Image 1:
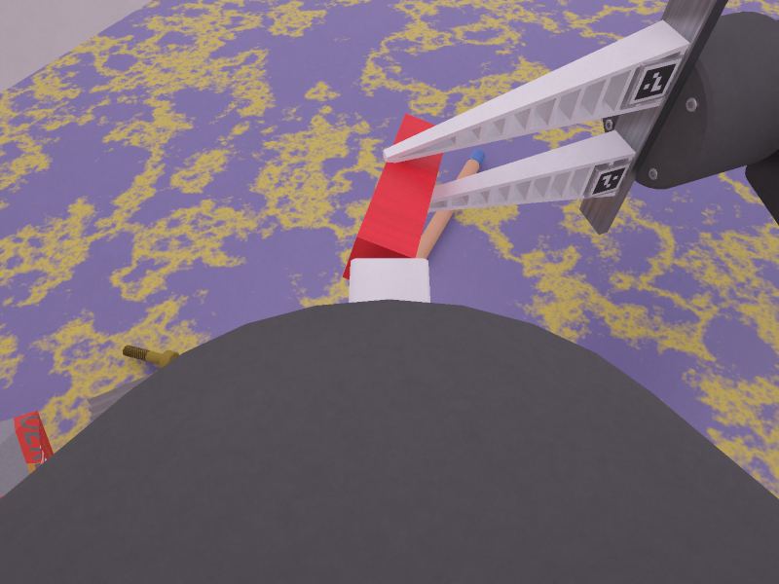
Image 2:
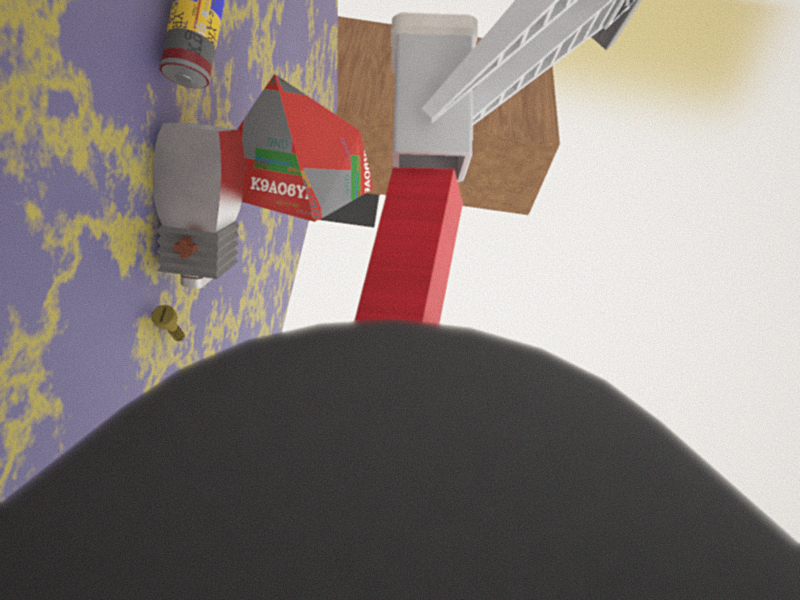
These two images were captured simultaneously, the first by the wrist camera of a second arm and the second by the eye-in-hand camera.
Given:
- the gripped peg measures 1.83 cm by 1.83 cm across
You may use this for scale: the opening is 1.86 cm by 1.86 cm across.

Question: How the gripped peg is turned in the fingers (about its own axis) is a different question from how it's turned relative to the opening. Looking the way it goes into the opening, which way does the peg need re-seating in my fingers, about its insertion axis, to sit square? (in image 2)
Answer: Clockwise

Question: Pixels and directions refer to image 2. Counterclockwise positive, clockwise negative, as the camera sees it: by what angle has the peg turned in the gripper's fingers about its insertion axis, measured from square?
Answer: 15.2°

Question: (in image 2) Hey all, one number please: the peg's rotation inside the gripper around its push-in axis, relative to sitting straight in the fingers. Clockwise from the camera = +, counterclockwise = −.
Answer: -15.2°

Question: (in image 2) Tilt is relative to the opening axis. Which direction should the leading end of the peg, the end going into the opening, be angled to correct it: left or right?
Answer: left

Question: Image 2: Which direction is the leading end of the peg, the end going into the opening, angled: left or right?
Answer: right

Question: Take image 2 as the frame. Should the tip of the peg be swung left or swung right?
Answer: It should be swung left.

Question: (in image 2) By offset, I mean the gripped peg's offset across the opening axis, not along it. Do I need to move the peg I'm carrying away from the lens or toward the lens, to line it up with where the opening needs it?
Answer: I need to move it toward the lens.

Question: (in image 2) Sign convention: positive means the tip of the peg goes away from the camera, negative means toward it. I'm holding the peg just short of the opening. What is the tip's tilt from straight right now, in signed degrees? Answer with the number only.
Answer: 12.7

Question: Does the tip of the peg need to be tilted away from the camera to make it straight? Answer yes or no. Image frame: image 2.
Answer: no

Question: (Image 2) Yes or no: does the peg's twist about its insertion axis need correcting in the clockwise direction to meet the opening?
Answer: Yes

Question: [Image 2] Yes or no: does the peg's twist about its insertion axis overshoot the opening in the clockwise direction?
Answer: No
